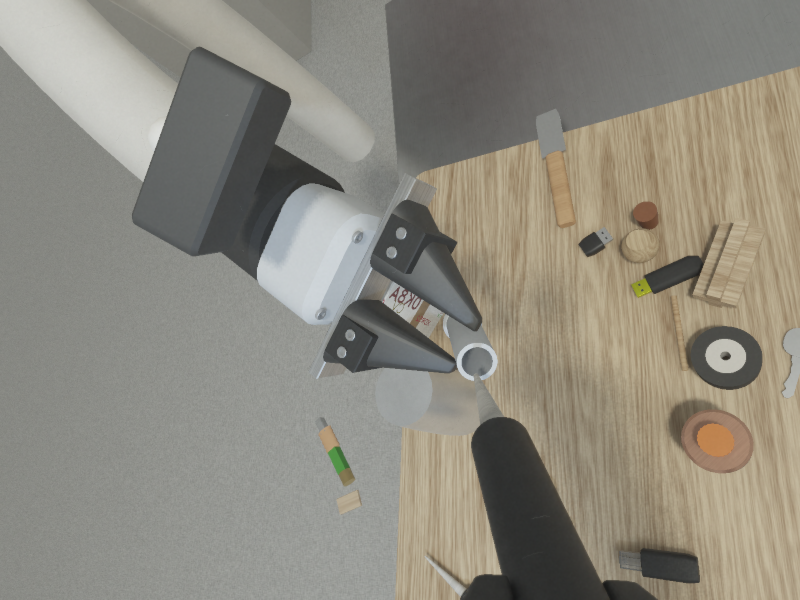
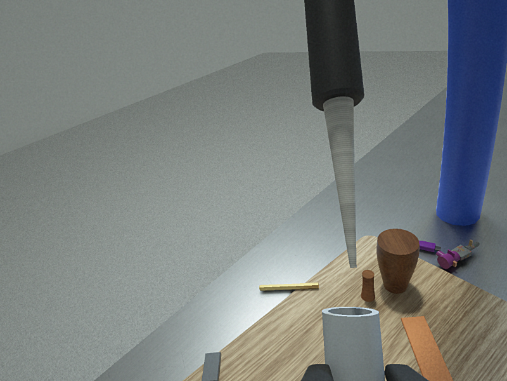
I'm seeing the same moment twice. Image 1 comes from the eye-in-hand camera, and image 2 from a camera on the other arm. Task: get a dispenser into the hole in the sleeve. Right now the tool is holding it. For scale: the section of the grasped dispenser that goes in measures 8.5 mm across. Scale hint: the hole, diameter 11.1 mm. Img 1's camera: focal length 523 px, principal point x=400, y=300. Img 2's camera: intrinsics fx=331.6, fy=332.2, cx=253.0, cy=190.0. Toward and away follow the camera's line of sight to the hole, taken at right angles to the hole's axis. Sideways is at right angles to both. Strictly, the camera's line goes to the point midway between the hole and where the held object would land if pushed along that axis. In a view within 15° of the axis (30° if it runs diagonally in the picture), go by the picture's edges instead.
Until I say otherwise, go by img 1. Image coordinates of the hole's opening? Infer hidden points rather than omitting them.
x=477, y=362

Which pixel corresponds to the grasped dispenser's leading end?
x=476, y=375

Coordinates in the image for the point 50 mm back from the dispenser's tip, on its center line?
x=503, y=450

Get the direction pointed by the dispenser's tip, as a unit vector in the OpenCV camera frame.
[0.01, -0.22, 0.98]

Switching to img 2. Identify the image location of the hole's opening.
x=349, y=311

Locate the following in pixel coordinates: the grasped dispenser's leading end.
x=353, y=267

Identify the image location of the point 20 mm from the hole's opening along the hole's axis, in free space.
x=343, y=233

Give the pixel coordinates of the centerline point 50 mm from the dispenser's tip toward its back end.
x=336, y=89

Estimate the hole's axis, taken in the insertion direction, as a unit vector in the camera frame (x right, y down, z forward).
[0.03, 0.98, -0.19]

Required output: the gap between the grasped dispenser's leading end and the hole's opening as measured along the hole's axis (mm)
11.1 mm

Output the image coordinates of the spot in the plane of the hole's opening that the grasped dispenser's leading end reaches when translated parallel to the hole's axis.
x=356, y=312

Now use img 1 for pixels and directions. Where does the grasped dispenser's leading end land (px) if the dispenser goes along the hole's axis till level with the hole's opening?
x=471, y=363

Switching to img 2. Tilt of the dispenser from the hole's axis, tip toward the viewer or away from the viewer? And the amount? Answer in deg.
Away, 1°

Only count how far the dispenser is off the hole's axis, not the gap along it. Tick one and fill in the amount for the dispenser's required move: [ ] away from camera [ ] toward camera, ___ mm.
Away from camera, 0.8 mm

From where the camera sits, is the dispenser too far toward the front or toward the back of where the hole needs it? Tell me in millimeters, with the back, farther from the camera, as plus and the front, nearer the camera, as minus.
-0.8 mm

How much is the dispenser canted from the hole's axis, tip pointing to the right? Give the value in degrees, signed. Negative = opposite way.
1

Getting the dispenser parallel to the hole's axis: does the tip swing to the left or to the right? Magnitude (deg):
Left, 1°

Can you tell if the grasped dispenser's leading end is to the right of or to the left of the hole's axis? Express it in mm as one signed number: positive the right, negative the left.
1.7

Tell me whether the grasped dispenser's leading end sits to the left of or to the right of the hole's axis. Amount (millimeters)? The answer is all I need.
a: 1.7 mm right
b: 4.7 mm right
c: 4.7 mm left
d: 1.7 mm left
a
